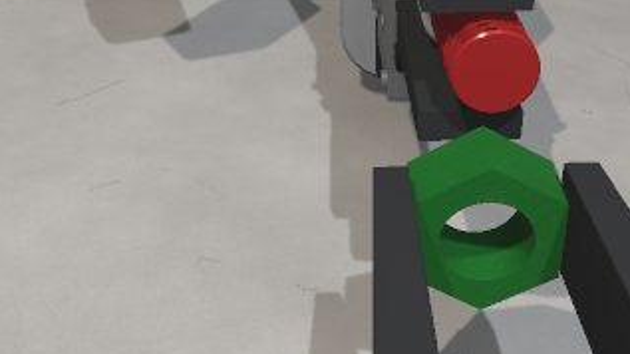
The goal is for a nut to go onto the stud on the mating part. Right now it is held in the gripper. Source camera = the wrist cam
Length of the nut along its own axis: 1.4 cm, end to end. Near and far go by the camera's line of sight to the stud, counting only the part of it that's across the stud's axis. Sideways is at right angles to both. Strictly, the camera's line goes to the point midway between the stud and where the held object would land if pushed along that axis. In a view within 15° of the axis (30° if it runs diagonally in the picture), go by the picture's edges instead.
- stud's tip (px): [495, 73]
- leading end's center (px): [477, 195]
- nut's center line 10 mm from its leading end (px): [483, 229]

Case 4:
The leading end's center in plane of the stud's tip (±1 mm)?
yes
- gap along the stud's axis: 0.001 m
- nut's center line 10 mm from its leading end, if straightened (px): [486, 228]
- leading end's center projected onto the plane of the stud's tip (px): [476, 193]

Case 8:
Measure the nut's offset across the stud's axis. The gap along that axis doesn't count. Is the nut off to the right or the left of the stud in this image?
The left

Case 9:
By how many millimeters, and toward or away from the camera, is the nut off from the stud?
22 mm away from the camera.

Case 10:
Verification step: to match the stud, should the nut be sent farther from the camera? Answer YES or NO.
NO

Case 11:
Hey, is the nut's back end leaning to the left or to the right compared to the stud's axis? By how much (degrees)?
3° left

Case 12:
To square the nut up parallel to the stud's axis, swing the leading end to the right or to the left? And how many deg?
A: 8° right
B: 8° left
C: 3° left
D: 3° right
C

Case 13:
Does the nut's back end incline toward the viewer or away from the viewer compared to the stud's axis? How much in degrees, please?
1° away
